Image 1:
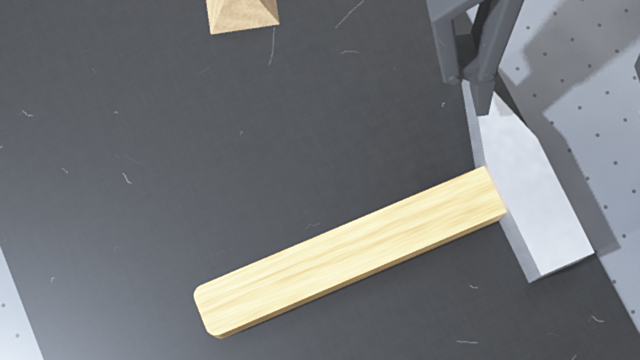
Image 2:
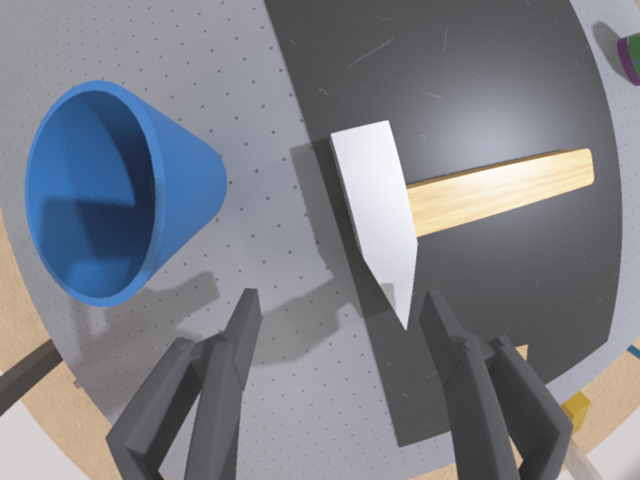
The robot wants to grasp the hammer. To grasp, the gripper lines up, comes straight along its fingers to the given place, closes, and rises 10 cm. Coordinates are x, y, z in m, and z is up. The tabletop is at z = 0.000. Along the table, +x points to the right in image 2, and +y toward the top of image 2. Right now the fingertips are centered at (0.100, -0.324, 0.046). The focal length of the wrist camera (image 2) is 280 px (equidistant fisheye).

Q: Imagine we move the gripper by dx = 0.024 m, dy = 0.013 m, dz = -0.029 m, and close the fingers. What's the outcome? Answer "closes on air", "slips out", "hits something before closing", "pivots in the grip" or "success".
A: success
